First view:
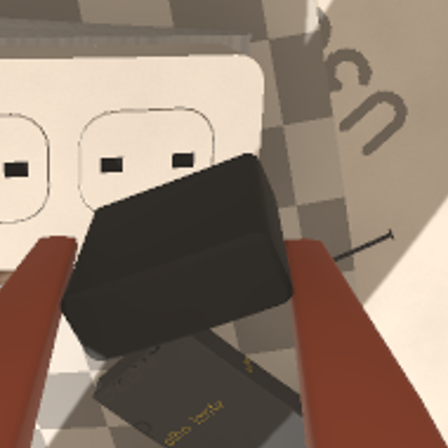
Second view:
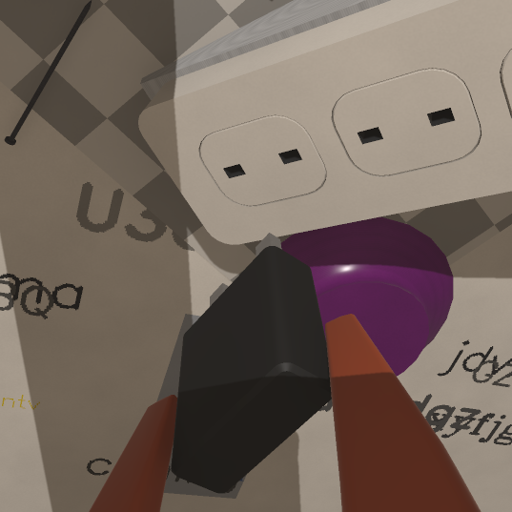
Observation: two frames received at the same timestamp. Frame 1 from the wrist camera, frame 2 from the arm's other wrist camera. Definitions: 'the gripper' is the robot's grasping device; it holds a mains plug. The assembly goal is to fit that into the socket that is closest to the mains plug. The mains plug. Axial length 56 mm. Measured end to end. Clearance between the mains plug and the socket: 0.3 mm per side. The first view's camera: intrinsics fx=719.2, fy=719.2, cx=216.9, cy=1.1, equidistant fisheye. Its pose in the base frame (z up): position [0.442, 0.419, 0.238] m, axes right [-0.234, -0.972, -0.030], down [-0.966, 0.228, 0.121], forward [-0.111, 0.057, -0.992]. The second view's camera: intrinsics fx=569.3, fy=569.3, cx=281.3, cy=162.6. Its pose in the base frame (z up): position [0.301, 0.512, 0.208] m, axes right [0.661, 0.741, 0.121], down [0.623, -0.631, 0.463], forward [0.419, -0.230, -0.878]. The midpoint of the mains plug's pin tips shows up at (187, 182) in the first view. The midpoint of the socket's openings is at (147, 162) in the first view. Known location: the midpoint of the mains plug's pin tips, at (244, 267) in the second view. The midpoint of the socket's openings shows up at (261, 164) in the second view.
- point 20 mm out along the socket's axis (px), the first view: (167, 187)
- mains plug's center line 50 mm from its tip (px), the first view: (176, 288)
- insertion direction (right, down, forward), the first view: [-0.35, -0.13, 0.93]
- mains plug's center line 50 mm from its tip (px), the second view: (250, 412)
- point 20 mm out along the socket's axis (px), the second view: (245, 202)
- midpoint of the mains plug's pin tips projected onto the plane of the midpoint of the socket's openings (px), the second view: (275, 183)
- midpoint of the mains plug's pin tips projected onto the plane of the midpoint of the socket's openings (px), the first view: (145, 133)

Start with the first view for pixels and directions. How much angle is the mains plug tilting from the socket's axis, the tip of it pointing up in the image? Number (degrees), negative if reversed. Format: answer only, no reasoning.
0

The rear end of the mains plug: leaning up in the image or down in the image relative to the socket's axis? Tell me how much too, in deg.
0 degrees

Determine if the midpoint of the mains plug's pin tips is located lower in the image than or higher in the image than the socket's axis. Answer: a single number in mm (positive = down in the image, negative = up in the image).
-9.1

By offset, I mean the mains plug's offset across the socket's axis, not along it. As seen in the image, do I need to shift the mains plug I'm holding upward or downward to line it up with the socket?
downward

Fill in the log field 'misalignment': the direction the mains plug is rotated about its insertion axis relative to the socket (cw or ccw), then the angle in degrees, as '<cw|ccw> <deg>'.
ccw 25

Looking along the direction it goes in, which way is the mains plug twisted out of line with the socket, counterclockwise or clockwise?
It's twisted 25° counterclockwise out of line.

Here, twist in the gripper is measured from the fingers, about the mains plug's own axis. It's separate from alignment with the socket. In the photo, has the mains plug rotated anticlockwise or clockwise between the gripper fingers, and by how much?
It has rotated 22° anticlockwise between the fingers.
